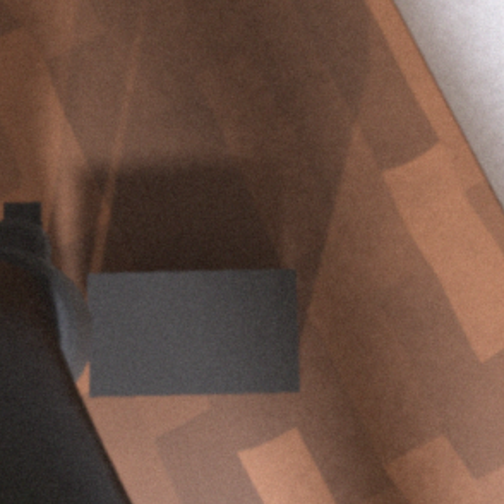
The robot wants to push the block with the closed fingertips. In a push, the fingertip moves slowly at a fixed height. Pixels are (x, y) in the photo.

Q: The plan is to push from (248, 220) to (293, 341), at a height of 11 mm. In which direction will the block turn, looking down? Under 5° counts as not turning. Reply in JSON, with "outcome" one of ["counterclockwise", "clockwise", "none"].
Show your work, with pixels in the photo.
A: In the photo, it goes mostly down.
The center of mass is at (193, 333).
The push's line passes right of the center of mass.
Pushing down, right of the center of mass, turns it clockwise.
Answer: {"outcome": "clockwise"}
